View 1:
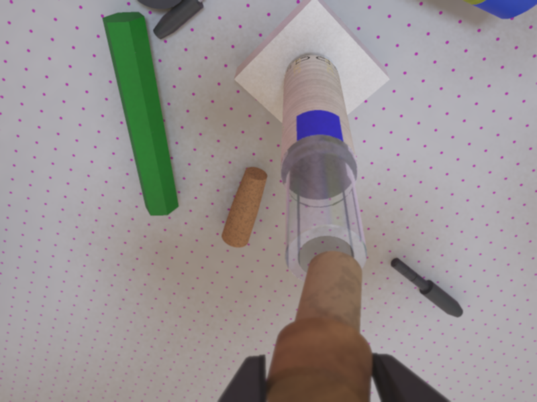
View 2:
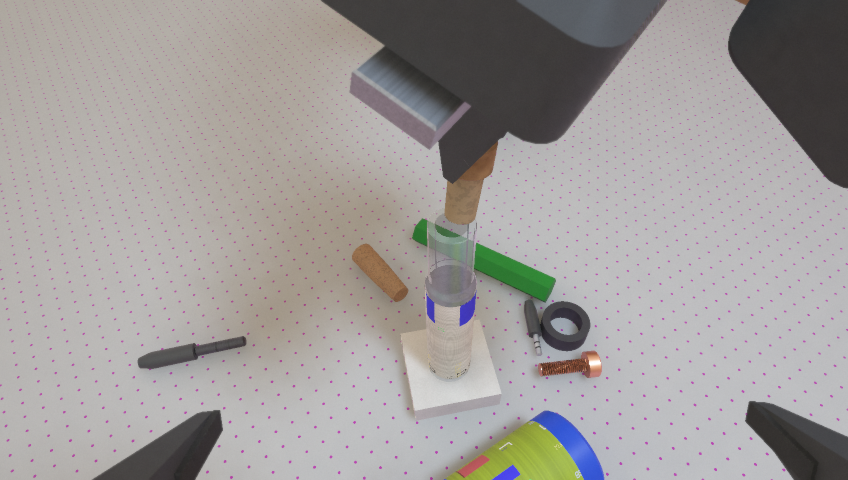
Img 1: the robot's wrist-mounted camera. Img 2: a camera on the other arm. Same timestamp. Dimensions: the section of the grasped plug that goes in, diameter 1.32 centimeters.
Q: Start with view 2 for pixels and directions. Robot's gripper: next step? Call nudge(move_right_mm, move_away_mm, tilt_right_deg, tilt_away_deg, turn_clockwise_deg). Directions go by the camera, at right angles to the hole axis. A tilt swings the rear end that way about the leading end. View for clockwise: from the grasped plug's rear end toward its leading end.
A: nudge(-3.1, 3.4, -5, -8, 0)
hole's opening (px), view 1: [325, 257]
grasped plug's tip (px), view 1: [335, 271]
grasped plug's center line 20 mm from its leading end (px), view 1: [324, 340]
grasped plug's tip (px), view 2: [460, 214]
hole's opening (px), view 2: [451, 224]
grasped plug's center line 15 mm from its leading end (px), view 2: [464, 183]
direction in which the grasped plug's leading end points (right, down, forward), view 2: [-0.08, 0.74, 0.67]
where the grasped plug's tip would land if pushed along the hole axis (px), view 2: [459, 230]
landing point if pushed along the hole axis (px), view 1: [332, 244]
